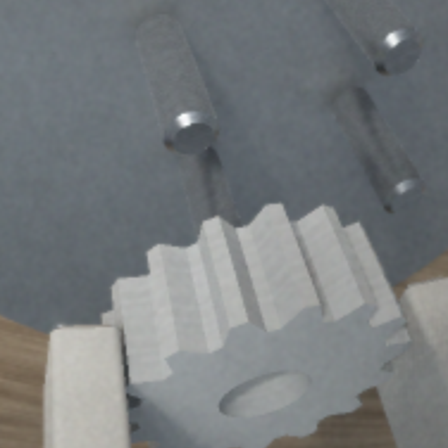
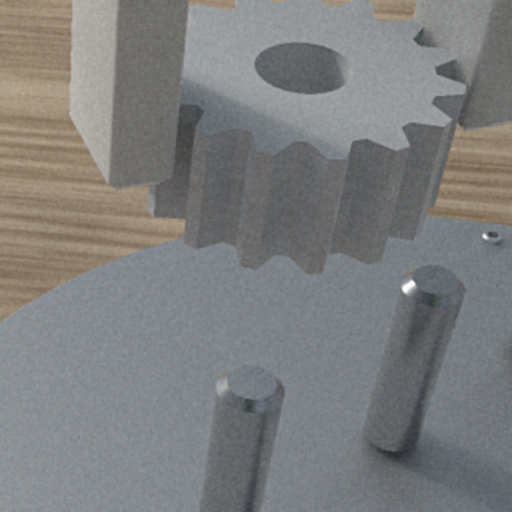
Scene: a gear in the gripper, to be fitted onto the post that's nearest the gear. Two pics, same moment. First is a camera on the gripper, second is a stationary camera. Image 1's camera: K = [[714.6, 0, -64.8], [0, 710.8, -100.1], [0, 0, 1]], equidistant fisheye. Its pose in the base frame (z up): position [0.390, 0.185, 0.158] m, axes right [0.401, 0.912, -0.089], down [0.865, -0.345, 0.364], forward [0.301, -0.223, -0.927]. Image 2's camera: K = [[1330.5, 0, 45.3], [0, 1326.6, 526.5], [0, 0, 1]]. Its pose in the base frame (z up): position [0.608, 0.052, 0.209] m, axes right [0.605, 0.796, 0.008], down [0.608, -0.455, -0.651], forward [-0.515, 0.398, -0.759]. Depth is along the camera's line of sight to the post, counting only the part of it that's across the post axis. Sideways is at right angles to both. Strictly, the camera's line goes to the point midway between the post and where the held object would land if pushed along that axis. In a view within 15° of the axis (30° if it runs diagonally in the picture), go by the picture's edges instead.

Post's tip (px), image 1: [193, 139]
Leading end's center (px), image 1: [240, 299]
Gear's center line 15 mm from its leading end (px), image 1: [259, 373]
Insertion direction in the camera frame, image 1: [0.09, -0.36, 0.93]
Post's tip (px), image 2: [251, 382]
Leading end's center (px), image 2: [284, 180]
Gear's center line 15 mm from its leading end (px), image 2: [299, 92]
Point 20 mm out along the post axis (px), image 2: [266, 293]
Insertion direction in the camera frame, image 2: [-0.01, 0.65, 0.76]
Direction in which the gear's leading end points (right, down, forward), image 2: [-0.01, 0.65, 0.76]
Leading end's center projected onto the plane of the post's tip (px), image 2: [250, 381]
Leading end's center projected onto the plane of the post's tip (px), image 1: [192, 138]
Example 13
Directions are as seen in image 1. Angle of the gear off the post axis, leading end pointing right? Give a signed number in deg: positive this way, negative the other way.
0
